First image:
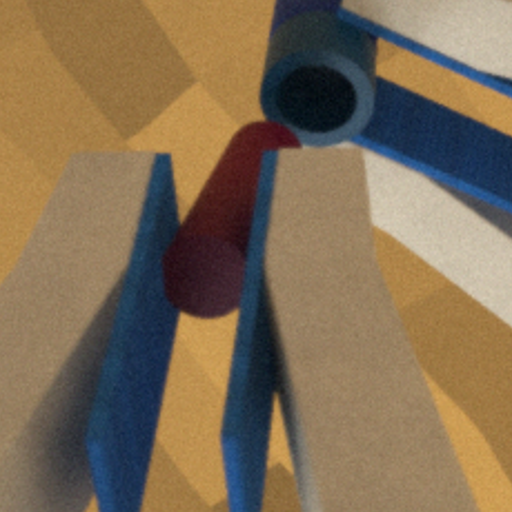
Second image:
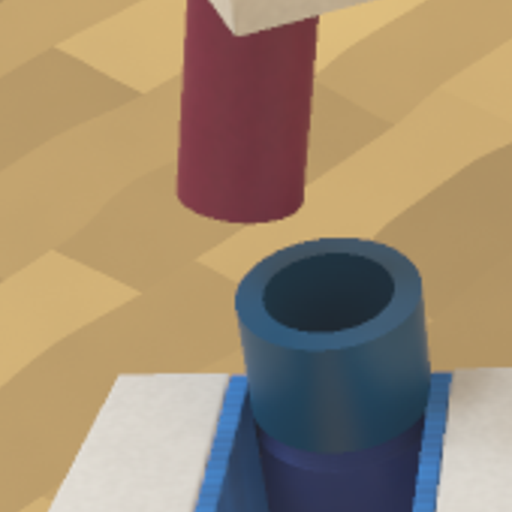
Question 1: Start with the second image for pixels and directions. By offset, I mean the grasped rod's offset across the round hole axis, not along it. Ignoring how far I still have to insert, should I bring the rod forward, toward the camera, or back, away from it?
I should bring it forward.

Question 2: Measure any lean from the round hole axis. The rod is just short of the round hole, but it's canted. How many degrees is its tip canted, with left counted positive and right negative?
+11°

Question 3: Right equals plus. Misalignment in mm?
-5.6 mm

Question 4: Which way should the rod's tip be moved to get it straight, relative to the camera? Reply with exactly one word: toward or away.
away
